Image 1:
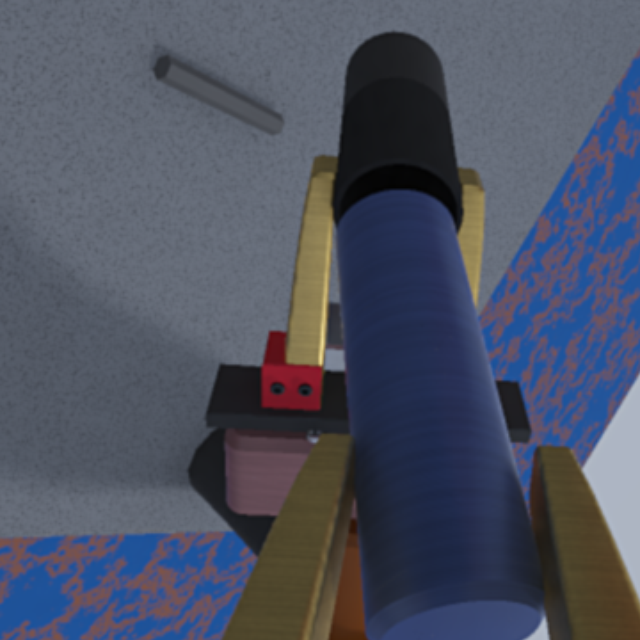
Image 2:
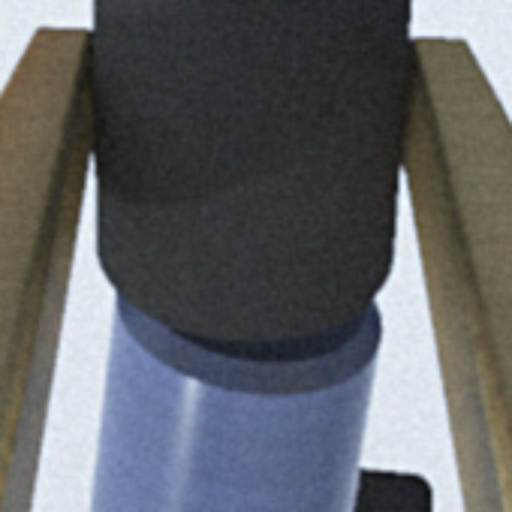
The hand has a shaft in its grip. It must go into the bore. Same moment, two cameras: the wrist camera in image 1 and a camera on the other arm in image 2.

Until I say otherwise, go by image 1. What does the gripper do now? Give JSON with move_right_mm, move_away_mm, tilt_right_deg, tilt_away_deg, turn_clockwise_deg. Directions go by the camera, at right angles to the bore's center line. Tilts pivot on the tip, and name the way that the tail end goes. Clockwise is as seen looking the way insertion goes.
{"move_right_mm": 1.1, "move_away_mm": -1.8, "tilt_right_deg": -5, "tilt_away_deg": -5, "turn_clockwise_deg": 0}
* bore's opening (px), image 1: (398, 215)
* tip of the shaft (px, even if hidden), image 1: (394, 232)
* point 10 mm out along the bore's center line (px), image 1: (399, 240)
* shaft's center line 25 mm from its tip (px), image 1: (407, 309)
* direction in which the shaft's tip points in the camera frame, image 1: [-0.13, -0.71, 0.69]
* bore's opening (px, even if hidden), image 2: (244, 237)
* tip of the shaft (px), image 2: (251, 285)
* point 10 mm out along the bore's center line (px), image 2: (242, 317)
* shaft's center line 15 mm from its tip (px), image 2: (233, 409)
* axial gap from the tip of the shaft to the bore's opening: 4 mm
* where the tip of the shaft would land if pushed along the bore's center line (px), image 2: (252, 248)
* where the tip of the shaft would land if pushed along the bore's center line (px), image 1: (394, 221)

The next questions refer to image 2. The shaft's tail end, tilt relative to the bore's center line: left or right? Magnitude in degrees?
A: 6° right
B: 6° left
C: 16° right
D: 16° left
B

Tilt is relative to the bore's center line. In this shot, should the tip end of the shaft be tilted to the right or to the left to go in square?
It should be tilted to the left.
